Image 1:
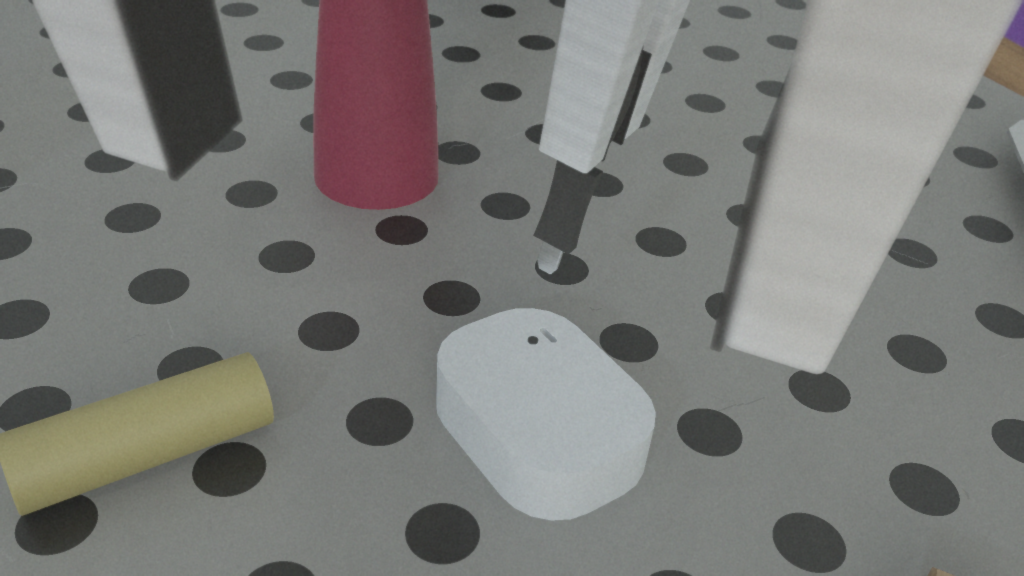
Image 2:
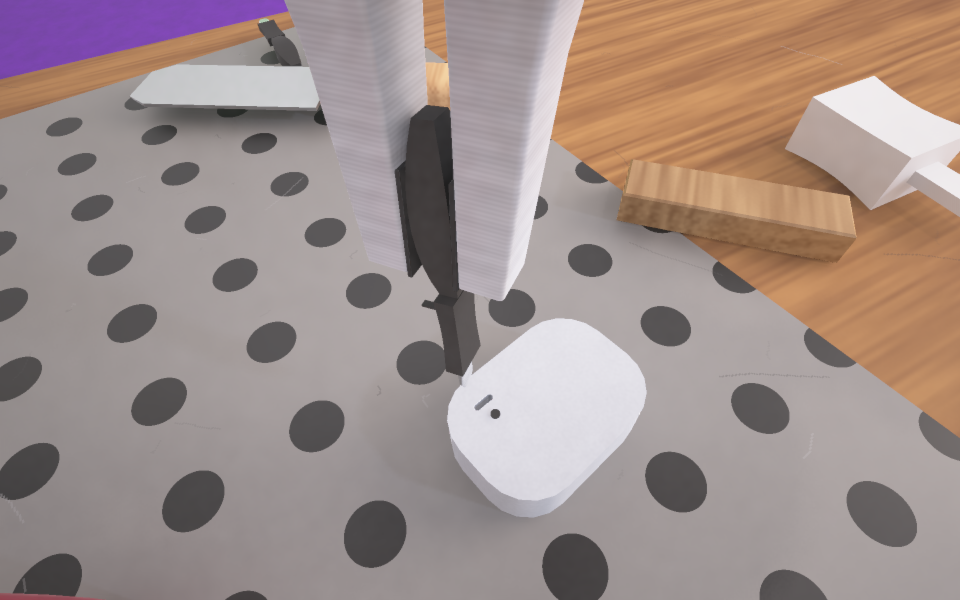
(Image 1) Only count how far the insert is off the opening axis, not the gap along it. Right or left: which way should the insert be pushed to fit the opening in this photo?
It should be pushed to the right.

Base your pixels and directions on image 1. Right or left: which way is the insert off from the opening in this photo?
It's off to the left.

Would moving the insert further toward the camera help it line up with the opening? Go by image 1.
Yes

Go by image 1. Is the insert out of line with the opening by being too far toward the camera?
No

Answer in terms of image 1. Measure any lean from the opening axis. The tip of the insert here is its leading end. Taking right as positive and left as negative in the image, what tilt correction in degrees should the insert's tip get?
10°

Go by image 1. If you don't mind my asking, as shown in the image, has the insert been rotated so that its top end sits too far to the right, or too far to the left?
Its top end sits 10° too far to the right.

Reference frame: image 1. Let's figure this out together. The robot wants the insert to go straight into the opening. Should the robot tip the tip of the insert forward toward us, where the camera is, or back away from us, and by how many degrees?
Back away from us, 2 degrees.

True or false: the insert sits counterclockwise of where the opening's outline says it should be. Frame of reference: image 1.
True.
